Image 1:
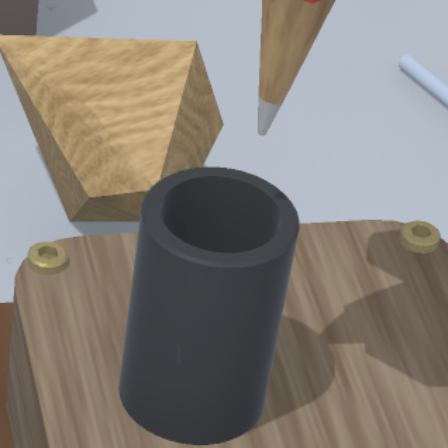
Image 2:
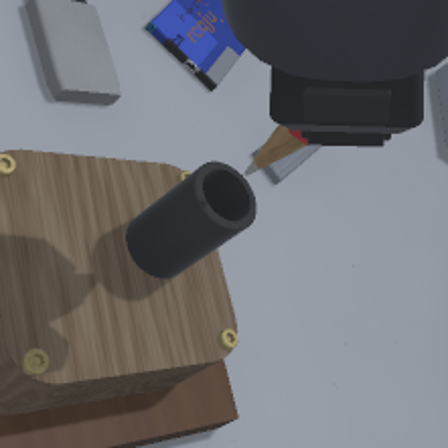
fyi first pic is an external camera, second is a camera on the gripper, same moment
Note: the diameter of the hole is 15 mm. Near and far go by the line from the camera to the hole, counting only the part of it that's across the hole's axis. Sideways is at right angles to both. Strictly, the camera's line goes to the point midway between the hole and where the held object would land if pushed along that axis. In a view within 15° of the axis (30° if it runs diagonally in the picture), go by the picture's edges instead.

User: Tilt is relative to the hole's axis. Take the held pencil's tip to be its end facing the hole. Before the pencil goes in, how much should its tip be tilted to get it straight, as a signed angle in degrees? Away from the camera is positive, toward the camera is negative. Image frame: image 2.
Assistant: -2.6°

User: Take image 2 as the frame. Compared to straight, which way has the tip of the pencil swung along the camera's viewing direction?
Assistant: Away from the camera

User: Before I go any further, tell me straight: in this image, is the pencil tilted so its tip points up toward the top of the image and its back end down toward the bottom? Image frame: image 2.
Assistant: No

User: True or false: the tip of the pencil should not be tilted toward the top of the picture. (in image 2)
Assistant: False

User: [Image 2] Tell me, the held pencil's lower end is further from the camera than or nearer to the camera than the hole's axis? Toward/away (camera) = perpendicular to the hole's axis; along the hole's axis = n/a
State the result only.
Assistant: nearer

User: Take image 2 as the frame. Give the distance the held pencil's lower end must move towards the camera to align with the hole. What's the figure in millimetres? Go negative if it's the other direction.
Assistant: -3
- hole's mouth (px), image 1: (220, 213)
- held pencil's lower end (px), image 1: (261, 133)
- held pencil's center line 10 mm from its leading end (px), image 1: (279, 65)
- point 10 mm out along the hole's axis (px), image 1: (230, 149)
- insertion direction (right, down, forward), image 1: [-0.03, 0.72, 0.69]
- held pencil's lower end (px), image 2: (245, 174)
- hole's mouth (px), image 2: (227, 194)
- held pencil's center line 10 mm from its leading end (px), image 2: (270, 153)
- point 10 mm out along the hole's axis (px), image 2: (251, 176)
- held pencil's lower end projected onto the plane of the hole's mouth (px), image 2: (216, 195)
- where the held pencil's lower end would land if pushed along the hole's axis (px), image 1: (248, 209)
